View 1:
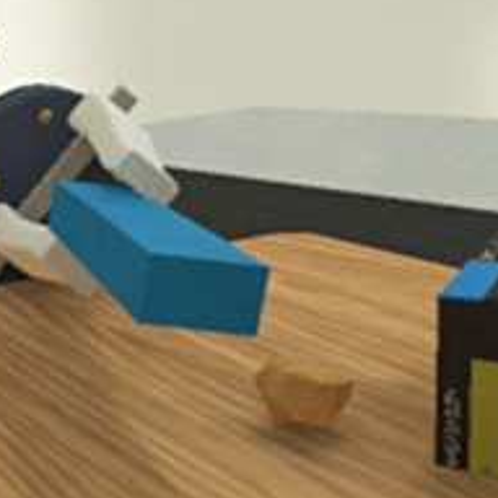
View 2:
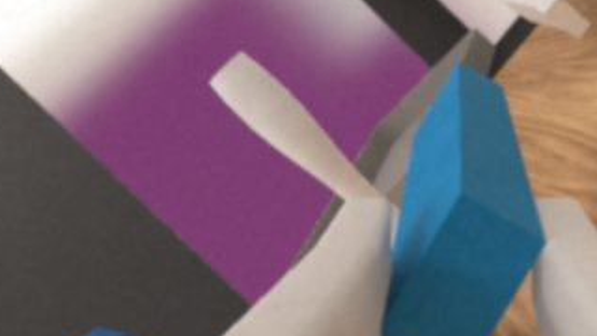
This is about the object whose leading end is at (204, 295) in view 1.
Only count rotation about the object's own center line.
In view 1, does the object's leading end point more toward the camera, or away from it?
toward

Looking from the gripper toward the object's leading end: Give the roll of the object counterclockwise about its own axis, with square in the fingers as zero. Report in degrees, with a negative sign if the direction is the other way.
-31
